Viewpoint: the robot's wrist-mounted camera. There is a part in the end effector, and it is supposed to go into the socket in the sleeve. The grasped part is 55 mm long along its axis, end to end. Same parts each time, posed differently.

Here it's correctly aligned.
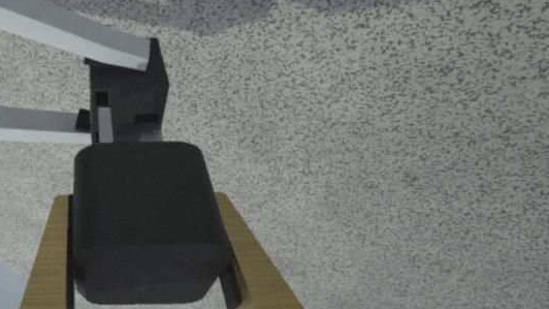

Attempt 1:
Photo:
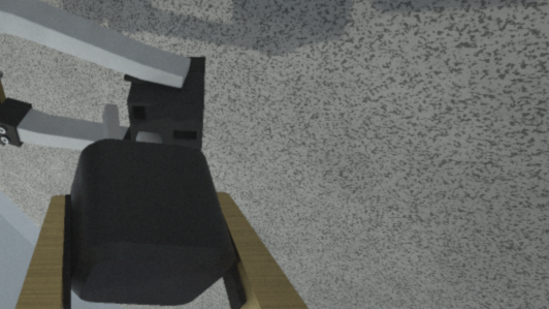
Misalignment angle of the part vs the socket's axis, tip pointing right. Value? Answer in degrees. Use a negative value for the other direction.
-14.6
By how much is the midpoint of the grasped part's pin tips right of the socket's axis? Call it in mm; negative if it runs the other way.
-13.9
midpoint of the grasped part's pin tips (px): (128, 133)
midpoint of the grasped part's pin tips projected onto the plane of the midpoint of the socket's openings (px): (131, 116)

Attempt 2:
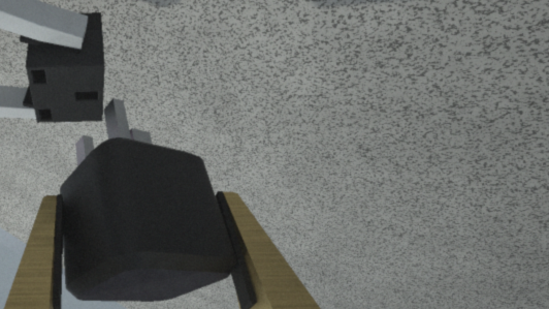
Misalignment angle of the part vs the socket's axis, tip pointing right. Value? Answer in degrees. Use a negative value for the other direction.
-4.3
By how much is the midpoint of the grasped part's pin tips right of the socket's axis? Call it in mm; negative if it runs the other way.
19.3
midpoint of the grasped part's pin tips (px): (120, 128)
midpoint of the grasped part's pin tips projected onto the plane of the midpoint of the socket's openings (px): (117, 99)

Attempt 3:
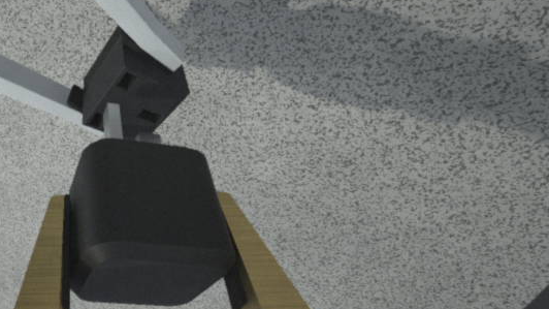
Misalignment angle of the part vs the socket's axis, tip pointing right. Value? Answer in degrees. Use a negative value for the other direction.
-1.8
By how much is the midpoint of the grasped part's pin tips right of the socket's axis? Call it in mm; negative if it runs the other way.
-2.8
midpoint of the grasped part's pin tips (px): (128, 133)
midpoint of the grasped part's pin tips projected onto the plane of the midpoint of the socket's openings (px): (126, 115)

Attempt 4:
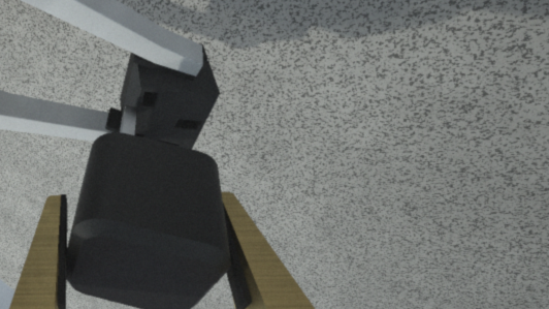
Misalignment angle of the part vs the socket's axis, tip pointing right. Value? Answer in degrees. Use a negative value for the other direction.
7.1
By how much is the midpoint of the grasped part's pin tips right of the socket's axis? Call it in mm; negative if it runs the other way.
-8.5
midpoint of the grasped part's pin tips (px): (147, 140)
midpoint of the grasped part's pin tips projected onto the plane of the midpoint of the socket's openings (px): (145, 130)

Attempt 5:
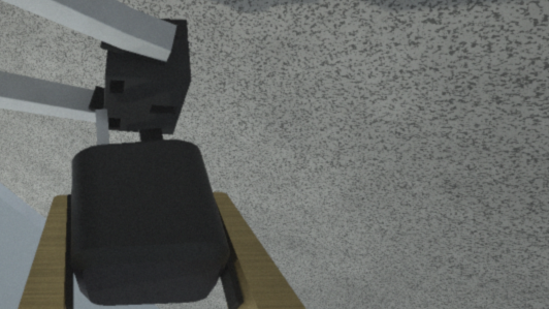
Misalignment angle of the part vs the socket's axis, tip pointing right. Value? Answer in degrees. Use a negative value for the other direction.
-7.6
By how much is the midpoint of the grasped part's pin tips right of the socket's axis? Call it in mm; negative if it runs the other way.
-4.4
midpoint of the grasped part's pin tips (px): (129, 132)
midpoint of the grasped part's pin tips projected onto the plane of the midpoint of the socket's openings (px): (129, 120)

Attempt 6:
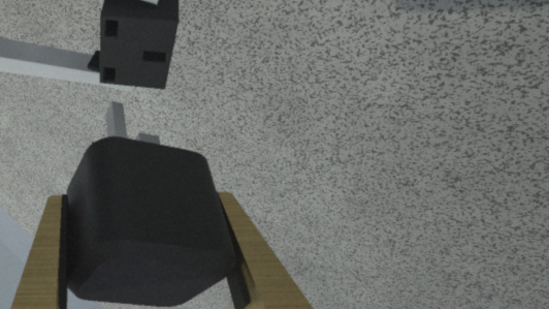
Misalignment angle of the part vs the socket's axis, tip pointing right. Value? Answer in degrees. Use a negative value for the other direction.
-10.8
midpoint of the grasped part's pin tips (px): (127, 133)
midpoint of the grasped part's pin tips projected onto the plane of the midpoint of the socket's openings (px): (133, 84)

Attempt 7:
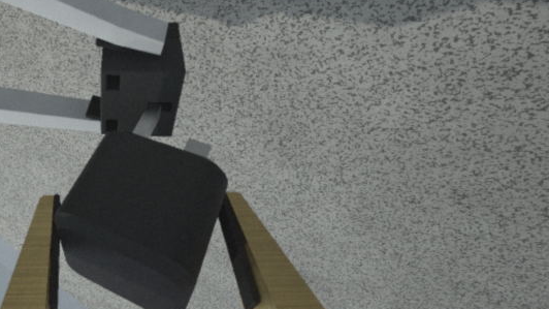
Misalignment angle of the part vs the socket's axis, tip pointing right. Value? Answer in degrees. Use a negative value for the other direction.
23.2
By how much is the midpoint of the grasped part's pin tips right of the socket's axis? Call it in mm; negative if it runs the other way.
13.2
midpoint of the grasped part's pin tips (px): (178, 137)
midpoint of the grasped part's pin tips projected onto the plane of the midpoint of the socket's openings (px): (177, 123)
